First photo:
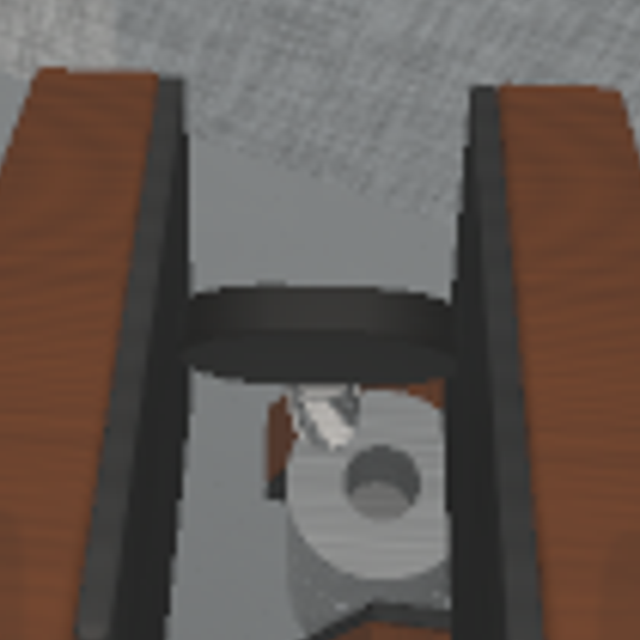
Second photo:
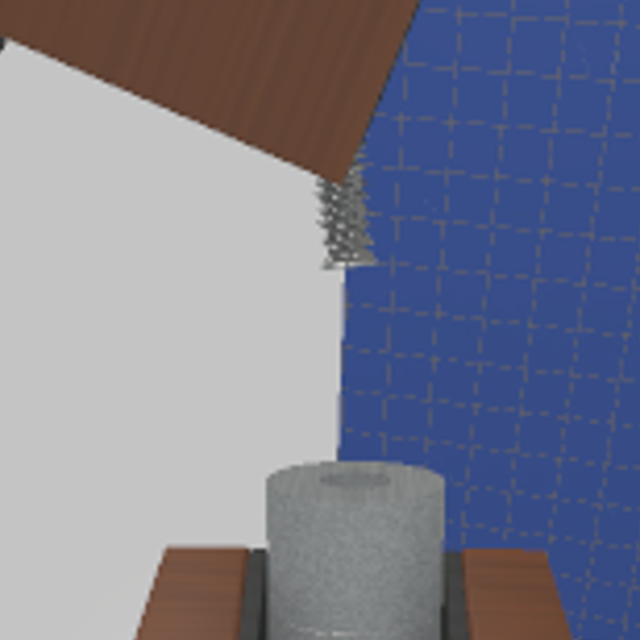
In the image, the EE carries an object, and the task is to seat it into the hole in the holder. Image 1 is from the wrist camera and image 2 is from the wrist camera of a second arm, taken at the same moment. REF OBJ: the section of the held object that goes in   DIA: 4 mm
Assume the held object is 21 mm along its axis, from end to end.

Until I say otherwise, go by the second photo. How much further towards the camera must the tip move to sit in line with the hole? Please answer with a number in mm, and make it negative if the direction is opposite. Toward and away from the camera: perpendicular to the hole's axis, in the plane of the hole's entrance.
3.8
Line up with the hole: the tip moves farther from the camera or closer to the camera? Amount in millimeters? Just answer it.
closer, 3.8 mm
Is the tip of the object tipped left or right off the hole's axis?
right
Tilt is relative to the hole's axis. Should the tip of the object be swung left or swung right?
It should be swung left.
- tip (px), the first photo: (326, 415)
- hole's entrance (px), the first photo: (382, 482)
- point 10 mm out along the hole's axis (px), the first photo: (389, 431)
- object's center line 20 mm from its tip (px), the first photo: (318, 316)
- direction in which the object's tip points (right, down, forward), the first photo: [0.02, 0.43, 0.90]
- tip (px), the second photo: (349, 266)
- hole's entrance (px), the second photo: (355, 480)
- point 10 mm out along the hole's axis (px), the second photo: (357, 332)
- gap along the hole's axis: 14.0 mm
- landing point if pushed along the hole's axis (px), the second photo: (348, 467)
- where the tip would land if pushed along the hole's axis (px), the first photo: (322, 489)
